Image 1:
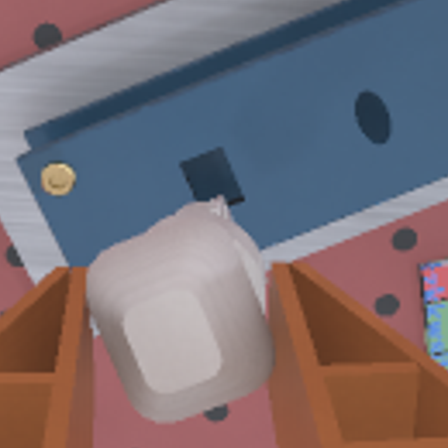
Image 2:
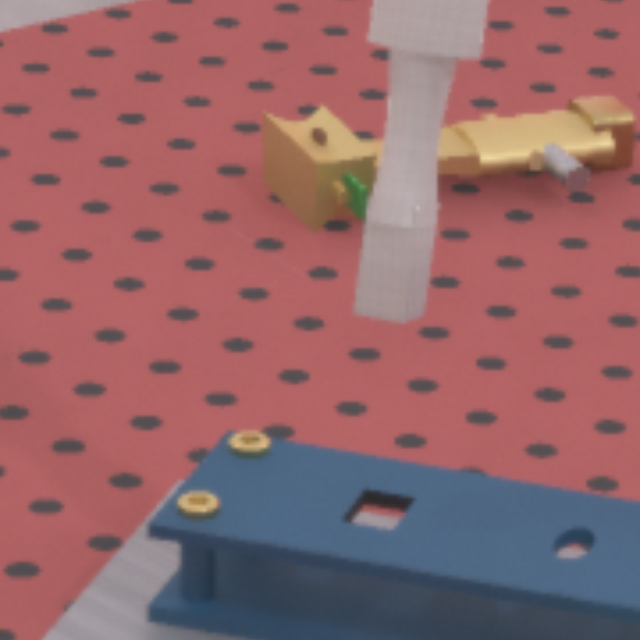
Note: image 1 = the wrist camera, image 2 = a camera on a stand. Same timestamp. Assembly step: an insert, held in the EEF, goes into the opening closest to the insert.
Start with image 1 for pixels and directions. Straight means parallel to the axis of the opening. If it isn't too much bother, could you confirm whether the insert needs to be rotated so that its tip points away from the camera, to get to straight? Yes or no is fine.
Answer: No

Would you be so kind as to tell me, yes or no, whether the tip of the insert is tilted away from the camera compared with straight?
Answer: Yes

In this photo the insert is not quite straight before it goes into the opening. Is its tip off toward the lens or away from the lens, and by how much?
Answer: Away from the lens, 17°

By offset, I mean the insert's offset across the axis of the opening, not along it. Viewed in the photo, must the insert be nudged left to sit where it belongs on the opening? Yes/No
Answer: No

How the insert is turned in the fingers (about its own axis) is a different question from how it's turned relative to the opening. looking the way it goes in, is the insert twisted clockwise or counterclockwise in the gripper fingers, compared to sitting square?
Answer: counterclockwise

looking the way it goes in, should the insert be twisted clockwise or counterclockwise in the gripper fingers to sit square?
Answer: clockwise

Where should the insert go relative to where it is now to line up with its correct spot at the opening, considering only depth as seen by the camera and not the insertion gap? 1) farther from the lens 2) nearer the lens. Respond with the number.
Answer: 1

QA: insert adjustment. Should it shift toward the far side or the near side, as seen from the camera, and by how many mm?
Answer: Far side, 3 mm

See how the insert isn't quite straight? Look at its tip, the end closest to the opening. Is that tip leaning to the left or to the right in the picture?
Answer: Right

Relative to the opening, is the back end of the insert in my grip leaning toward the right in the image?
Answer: No
